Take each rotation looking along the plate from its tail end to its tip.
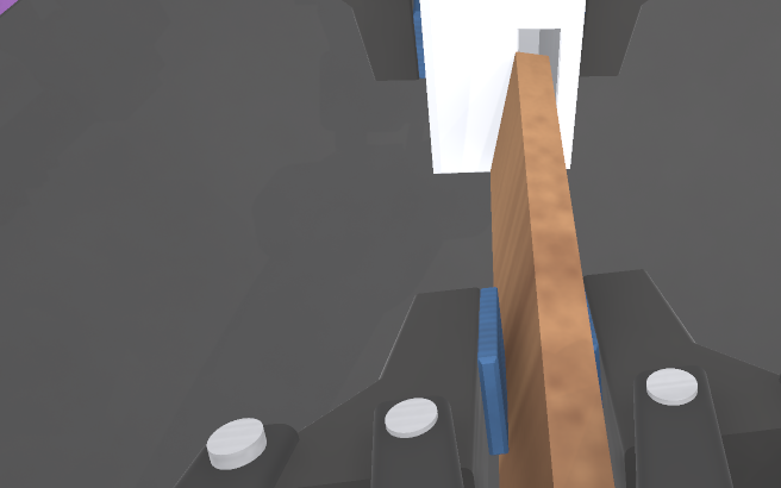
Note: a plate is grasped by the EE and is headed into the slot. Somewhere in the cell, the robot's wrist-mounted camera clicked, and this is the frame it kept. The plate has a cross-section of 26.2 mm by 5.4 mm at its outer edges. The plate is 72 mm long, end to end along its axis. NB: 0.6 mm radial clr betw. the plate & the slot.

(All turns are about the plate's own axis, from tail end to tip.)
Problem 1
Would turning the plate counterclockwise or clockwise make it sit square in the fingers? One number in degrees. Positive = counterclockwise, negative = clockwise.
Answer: 15
